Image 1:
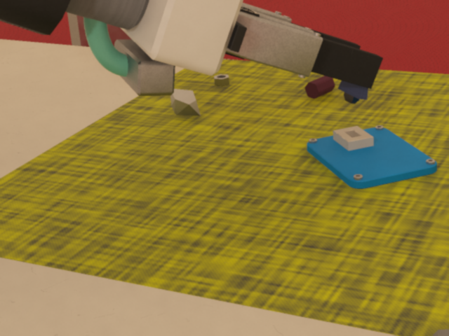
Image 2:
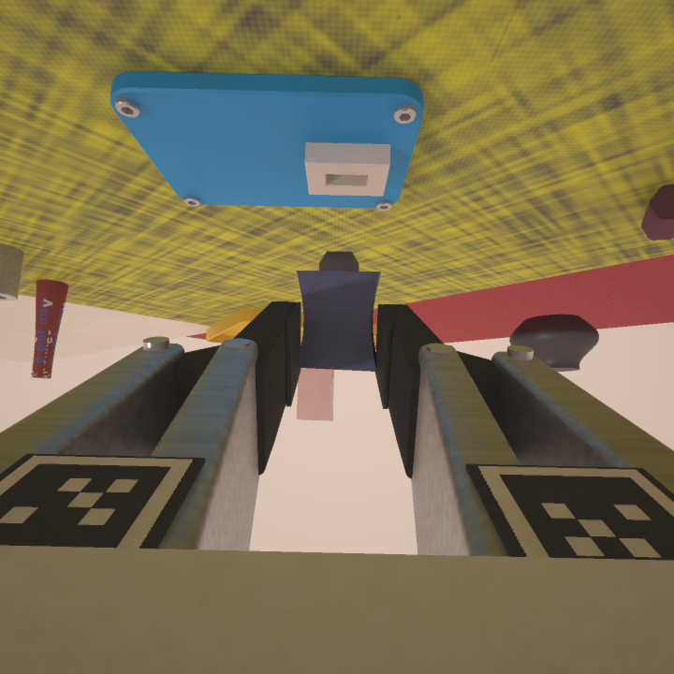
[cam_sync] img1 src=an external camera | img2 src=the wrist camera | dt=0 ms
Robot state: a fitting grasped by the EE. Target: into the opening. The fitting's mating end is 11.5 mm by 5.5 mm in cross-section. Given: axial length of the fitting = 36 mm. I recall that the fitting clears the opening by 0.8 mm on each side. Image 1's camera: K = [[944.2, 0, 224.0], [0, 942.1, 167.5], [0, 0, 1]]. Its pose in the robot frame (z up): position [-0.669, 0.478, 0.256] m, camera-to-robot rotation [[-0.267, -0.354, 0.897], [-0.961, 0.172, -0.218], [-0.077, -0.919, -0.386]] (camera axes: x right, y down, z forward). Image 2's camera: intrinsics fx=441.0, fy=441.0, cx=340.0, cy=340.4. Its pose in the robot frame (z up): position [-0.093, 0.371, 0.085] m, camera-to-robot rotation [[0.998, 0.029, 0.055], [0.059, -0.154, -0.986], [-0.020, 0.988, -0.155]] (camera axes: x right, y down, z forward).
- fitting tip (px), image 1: [350, 102]
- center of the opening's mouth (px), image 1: [352, 133]
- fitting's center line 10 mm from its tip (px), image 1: [353, 88]
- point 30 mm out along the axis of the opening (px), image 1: [351, 93]
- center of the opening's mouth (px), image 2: [346, 181]
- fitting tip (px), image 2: [339, 251]
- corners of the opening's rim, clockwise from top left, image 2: [325, 175], [368, 175], [366, 187], [326, 186]
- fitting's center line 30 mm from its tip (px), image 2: [338, 348]
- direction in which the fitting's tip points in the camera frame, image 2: [0.02, -0.99, -0.16]
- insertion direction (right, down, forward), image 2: [0.02, -0.99, 0.16]
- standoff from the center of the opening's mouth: 24.4 mm
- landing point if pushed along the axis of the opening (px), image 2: [341, 177]
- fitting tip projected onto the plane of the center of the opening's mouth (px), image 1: [350, 134]
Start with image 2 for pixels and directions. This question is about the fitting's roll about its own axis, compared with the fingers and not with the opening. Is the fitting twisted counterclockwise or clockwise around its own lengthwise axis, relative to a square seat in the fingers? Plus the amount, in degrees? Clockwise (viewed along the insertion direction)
counterclockwise, 9.3°
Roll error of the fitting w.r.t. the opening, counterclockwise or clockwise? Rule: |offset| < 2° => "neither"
counterclockwise
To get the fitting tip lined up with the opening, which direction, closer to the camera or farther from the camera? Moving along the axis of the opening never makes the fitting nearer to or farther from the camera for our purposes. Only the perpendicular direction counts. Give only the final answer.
farther
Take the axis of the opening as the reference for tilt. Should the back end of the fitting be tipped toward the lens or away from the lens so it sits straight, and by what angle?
Toward the lens, 18.0°
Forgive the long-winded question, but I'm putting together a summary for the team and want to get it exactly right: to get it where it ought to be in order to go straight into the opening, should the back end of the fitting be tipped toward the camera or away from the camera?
Toward
